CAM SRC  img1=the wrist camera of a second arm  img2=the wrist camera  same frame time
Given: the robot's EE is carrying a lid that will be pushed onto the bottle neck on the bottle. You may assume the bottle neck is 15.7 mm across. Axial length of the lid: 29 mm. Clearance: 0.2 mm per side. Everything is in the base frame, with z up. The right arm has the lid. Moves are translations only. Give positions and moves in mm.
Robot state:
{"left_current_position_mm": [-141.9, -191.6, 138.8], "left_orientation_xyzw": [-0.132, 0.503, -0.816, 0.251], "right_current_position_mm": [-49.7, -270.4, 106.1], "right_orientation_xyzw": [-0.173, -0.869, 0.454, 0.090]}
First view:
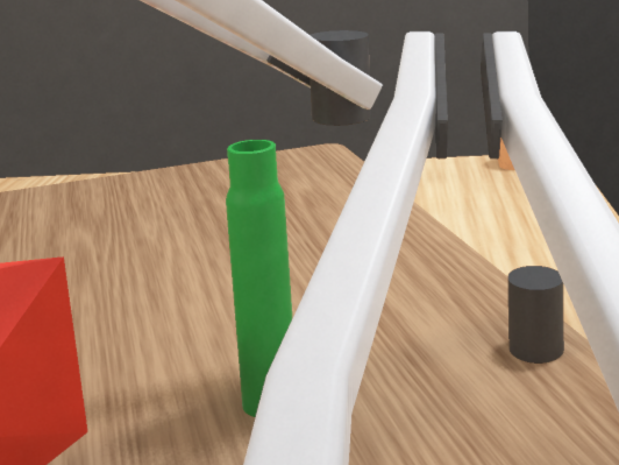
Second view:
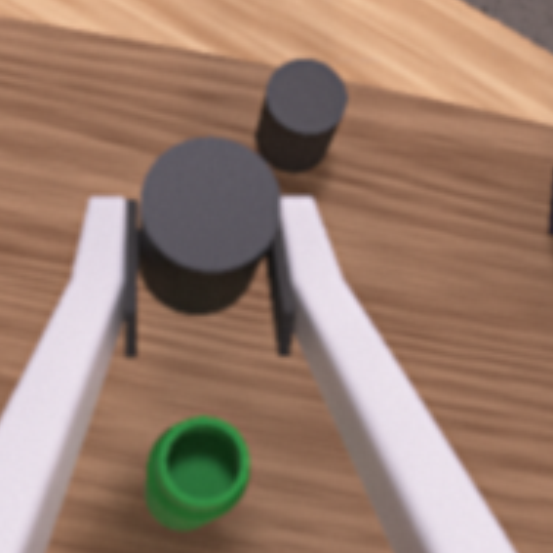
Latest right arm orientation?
[-0.173, -0.869, 0.454, 0.090]

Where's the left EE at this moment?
[-141.9, -191.6, 138.8]

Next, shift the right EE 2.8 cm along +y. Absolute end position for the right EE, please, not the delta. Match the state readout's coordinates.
[-49.7, -242.4, 106.1]
